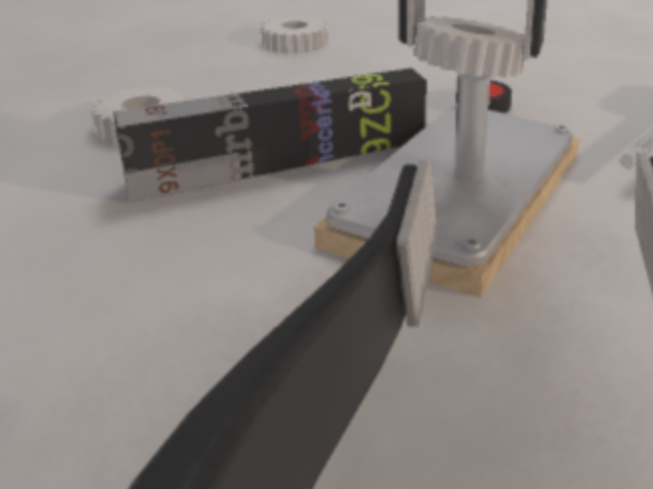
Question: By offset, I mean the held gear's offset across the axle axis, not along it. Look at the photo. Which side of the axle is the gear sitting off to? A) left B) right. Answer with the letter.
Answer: A

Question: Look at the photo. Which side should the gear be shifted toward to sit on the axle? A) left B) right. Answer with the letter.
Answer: B

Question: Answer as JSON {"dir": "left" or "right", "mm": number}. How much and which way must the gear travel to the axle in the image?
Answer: {"dir": "right", "mm": 1.9}

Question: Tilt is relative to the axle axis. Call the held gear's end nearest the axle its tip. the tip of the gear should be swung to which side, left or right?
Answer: right

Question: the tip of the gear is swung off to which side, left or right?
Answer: left

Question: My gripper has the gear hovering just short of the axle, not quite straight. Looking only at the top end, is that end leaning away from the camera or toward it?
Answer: Away from the camera.

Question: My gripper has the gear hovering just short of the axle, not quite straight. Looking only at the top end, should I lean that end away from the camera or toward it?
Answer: Toward the camera.

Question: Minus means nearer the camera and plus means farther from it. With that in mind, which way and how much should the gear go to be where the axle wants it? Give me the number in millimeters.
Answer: +10.4 mm
